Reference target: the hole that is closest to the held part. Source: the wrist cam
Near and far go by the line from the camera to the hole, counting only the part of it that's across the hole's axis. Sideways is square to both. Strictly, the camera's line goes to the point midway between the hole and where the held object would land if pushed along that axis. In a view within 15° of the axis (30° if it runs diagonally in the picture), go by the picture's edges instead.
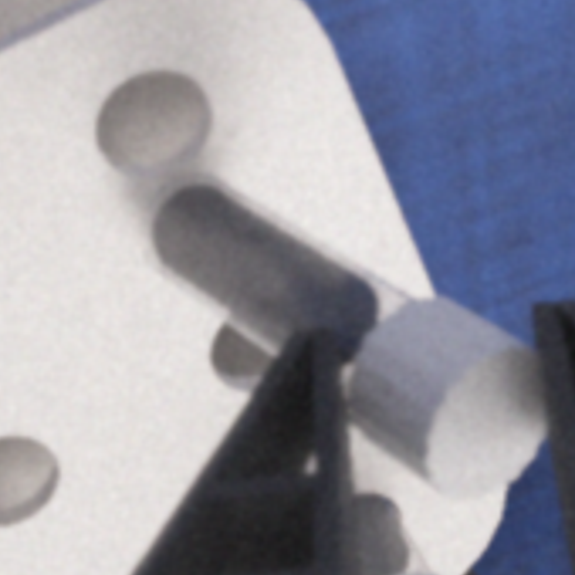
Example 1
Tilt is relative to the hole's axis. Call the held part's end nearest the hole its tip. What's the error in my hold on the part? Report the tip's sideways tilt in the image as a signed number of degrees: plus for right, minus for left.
-18°

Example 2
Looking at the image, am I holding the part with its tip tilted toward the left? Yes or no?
Yes

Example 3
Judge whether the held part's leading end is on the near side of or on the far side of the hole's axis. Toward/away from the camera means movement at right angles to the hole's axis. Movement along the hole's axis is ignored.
far side

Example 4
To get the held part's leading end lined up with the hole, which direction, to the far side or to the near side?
near side
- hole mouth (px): (153, 124)
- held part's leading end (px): (182, 221)
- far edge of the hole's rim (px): (179, 169)
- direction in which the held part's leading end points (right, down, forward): [-0.58, -0.32, 0.75]
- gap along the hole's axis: 3.0 mm
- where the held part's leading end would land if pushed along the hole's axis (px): (173, 206)
